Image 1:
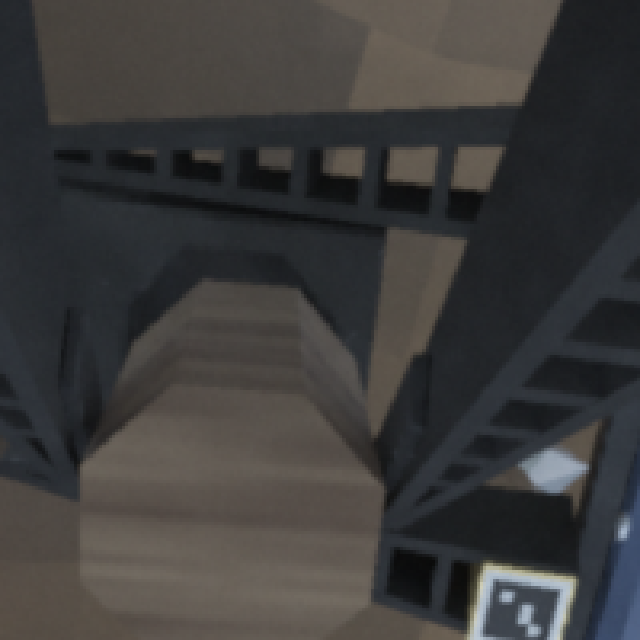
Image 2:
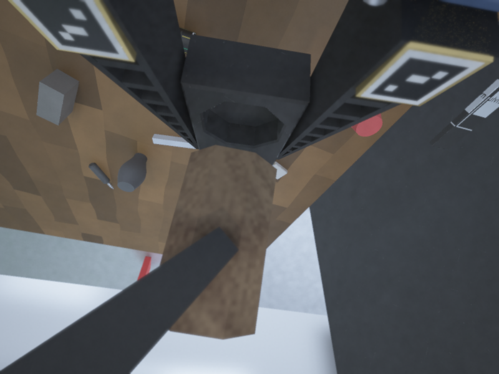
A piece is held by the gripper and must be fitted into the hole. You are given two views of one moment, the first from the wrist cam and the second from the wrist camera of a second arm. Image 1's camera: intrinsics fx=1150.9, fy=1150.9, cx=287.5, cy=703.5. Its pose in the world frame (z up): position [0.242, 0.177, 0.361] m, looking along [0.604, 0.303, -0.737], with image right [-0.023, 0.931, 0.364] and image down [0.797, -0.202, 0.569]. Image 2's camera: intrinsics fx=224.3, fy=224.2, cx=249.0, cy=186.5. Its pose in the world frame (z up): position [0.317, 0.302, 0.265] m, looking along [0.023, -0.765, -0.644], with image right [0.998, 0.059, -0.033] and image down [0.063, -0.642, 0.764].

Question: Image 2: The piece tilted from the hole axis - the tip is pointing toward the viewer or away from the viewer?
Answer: away
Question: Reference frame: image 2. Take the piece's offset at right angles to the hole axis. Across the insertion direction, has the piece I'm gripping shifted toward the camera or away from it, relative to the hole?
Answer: It has shifted toward the camera.
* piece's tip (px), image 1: (242, 397)
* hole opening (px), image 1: (228, 361)
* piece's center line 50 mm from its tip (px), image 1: (231, 516)
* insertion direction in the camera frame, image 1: [0.06, -0.57, 0.82]
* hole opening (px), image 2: (242, 129)
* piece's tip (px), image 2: (233, 168)
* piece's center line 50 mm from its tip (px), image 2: (207, 298)
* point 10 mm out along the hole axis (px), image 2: (240, 148)
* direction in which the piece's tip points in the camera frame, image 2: [0.16, -0.93, 0.33]
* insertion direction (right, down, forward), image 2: [0.10, -0.96, 0.27]
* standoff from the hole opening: 21.0 mm
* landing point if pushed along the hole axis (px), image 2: (239, 123)
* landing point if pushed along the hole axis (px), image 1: (253, 354)
